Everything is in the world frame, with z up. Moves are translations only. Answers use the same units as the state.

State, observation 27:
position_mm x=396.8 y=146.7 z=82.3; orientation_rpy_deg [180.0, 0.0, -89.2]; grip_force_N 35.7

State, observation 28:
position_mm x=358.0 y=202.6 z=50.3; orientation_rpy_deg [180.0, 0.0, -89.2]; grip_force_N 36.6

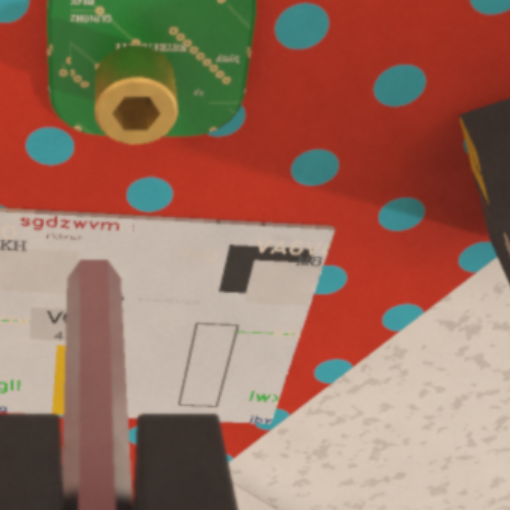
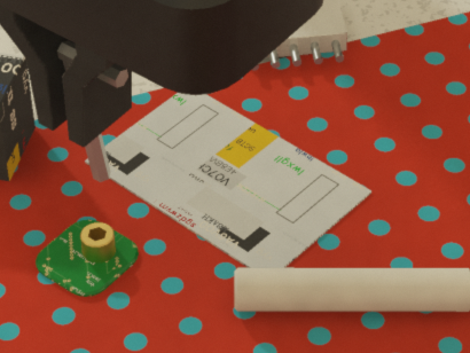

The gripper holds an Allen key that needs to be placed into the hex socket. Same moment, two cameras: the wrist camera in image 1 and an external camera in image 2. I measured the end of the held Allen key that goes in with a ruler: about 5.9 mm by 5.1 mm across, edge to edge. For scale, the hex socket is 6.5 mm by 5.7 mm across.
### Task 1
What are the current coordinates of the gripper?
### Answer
x=358.0 y=202.6 z=50.3
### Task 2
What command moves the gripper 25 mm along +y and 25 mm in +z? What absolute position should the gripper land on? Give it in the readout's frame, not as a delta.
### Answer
x=358.0 y=227.6 z=75.3
